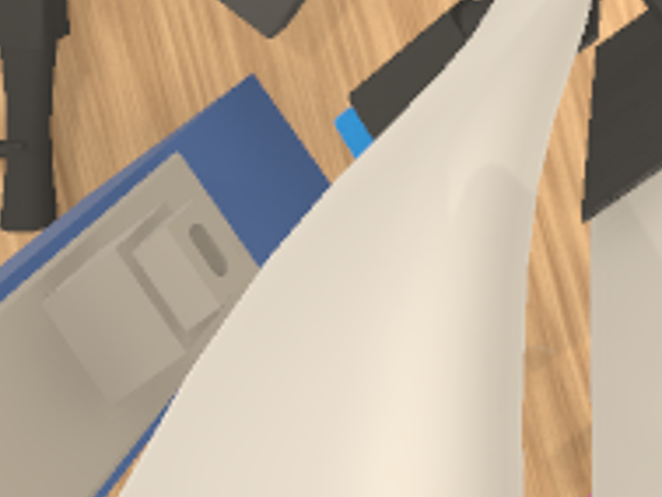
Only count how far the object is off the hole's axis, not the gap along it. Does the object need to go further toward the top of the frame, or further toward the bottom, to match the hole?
Further toward the bottom
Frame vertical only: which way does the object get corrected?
Toward the bottom
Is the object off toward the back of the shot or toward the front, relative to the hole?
Toward the back
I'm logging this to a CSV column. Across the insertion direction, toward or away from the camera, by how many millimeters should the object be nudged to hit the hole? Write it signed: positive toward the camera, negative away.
3.4
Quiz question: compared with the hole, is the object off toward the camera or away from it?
Away from it
